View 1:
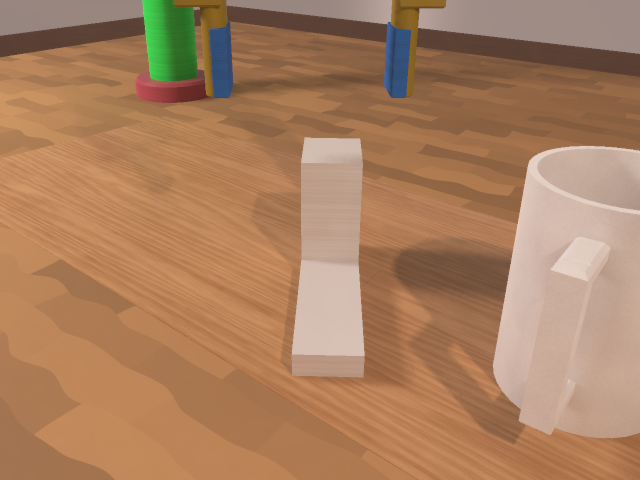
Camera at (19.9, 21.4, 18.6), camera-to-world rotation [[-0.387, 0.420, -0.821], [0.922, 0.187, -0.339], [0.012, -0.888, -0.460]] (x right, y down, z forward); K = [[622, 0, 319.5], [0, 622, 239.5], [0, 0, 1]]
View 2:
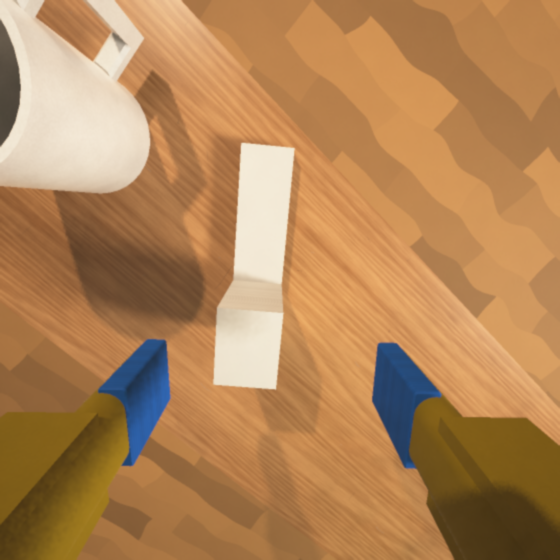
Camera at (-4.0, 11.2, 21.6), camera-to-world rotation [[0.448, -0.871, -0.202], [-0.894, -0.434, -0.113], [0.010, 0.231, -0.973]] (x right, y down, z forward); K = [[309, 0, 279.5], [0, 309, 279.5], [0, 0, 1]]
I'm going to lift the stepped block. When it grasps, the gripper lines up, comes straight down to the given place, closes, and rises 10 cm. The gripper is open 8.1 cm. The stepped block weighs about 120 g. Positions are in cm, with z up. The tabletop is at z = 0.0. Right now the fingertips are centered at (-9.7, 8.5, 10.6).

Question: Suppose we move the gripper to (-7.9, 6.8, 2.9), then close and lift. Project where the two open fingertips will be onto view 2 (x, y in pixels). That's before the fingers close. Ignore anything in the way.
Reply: (245, 295) and (374, 297)

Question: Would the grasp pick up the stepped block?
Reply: No
